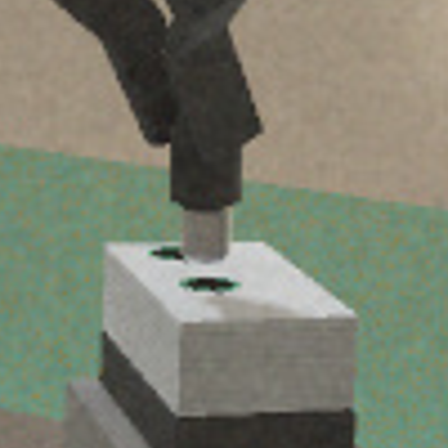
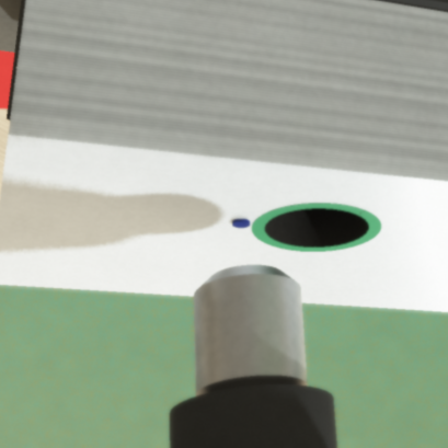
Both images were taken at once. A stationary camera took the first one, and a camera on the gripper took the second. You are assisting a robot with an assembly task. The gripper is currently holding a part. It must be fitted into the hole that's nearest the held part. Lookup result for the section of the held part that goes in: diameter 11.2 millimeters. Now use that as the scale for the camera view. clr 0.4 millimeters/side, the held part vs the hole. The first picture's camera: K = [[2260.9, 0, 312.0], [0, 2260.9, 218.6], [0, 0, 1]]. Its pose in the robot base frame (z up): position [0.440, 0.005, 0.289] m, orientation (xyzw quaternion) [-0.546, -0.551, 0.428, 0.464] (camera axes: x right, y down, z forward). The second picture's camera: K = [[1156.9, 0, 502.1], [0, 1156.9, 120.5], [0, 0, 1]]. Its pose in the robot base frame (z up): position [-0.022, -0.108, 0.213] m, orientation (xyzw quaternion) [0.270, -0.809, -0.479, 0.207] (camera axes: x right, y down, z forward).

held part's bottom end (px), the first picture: (206, 260)
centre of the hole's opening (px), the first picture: (209, 284)
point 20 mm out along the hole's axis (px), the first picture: (212, 202)
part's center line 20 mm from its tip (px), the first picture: (205, 176)
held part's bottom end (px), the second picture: (247, 277)
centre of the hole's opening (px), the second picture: (317, 228)
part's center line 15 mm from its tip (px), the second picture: (253, 416)
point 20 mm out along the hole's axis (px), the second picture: (317, 399)
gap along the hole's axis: 8.0 mm
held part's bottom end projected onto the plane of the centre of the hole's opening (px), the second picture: (248, 209)
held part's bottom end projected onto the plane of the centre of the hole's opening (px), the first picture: (204, 293)
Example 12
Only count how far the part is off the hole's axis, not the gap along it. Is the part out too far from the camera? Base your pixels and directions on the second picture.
No
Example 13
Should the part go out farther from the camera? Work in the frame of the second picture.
Yes
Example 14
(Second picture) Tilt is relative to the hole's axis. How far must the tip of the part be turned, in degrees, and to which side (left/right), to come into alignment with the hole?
4 degrees, right
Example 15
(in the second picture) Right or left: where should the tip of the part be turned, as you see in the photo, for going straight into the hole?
right
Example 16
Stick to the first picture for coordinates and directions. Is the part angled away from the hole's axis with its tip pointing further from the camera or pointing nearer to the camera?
nearer
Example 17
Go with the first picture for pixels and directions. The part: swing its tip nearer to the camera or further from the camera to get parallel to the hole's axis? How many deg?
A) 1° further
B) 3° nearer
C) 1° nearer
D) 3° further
D
